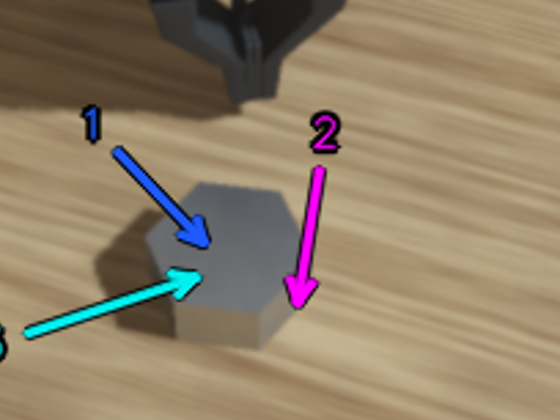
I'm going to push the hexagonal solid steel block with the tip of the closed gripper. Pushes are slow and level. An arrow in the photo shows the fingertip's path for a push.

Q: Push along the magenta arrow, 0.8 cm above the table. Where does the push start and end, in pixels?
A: From [319, 170] to [297, 302]

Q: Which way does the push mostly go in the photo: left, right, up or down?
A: down

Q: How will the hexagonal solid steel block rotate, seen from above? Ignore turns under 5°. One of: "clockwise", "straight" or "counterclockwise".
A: clockwise
